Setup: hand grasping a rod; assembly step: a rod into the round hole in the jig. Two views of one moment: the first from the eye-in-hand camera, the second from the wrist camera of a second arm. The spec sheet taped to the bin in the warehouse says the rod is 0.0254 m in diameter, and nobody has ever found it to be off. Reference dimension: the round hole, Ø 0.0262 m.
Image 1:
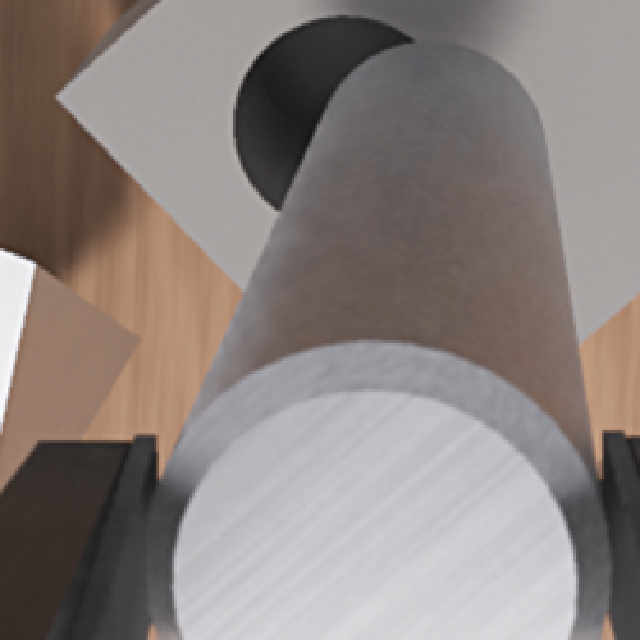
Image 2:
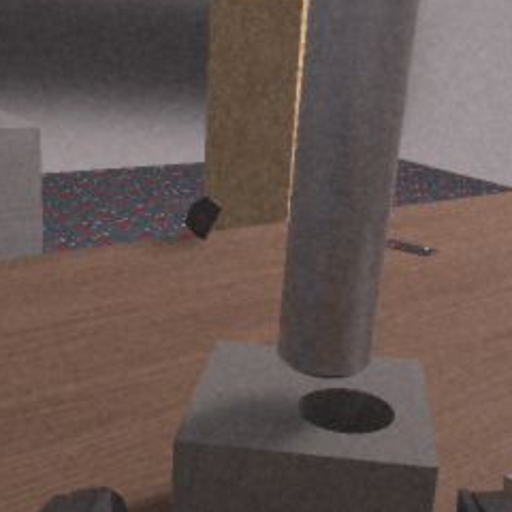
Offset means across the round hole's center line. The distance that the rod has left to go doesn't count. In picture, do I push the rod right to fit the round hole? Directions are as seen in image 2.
Yes
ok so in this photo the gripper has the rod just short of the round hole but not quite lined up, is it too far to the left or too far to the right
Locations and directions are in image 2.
too far to the left
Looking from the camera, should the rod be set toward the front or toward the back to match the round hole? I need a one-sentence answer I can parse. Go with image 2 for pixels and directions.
It should be set toward the front.
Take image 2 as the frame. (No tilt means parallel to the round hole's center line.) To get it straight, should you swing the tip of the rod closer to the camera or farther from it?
closer
